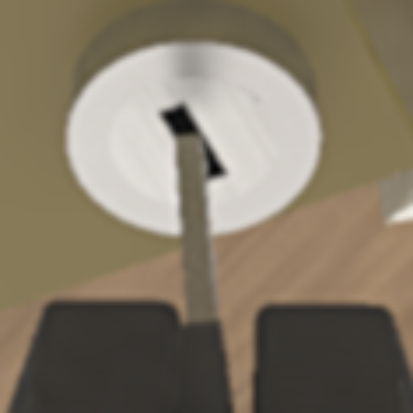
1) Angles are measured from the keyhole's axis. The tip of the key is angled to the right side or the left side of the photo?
It is angled to the left side.

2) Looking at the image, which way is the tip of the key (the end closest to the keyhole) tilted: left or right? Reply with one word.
left

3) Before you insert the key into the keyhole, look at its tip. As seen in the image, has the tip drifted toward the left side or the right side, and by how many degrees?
The left side, 3 degrees

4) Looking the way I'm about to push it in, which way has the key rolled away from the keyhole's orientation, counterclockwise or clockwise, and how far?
Clockwise, 19°.

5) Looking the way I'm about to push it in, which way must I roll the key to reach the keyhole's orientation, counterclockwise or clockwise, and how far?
Counterclockwise, 19°.

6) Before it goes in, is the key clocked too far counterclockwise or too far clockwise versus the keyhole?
clockwise

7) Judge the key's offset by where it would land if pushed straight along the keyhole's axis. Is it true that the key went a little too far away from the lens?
No

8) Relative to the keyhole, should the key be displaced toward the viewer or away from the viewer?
Away from the viewer
